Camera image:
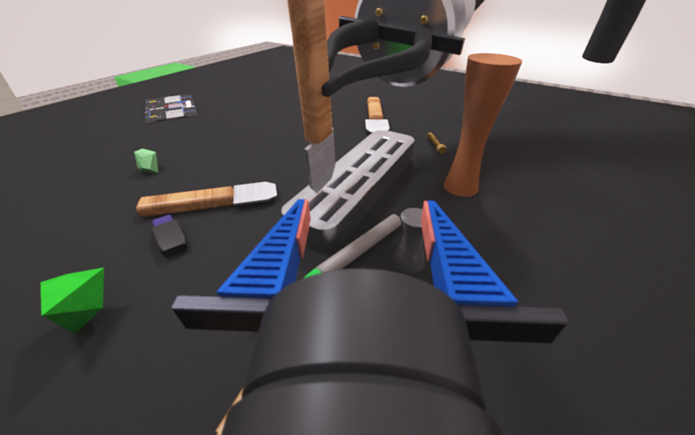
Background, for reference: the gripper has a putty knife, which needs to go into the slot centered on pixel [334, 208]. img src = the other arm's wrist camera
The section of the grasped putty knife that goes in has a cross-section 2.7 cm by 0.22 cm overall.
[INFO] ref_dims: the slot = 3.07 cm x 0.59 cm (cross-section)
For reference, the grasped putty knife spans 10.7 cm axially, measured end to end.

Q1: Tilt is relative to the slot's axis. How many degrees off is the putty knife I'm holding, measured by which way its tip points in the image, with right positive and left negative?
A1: 2°
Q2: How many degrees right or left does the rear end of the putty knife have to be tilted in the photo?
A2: 2° right.
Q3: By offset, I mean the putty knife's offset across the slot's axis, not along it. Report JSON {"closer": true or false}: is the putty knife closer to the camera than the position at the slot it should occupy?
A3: {"closer": true}
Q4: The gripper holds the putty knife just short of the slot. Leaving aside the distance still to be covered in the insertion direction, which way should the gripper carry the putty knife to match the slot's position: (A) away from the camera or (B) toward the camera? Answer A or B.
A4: A
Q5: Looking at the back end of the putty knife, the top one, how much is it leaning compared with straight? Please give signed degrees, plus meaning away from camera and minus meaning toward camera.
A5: -6°
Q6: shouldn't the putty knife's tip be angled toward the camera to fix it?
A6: yes
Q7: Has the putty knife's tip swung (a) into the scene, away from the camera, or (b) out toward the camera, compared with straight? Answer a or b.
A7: a
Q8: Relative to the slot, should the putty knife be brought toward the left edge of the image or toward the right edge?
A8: It should be brought toward the right edge.
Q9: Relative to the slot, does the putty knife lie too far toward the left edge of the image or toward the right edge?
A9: It lies too far toward the left edge.
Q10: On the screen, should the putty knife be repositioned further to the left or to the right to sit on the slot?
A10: It should be repositioned further to the right.
